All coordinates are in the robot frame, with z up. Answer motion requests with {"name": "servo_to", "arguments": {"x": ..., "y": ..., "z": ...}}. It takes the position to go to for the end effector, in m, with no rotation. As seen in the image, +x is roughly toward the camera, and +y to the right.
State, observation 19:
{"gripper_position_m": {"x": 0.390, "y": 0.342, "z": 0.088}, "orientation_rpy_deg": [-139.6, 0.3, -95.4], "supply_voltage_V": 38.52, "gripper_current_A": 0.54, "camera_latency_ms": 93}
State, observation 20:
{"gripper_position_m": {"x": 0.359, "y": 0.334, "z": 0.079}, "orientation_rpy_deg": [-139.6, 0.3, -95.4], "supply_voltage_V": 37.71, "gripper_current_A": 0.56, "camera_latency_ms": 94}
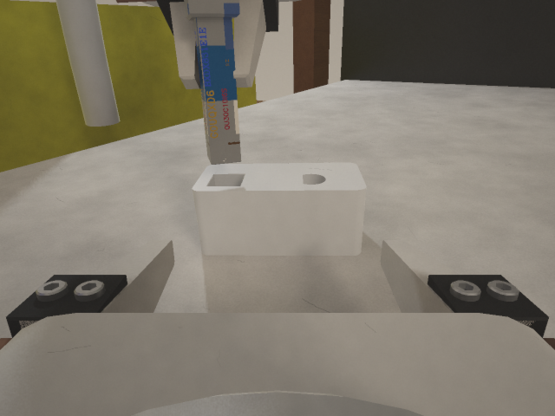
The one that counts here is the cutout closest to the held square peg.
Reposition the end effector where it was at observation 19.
{"name": "servo_to", "arguments": {"x": 0.390, "y": 0.342, "z": 0.088}}
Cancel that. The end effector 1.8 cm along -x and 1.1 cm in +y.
{"name": "servo_to", "arguments": {"x": 0.341, "y": 0.345, "z": 0.079}}
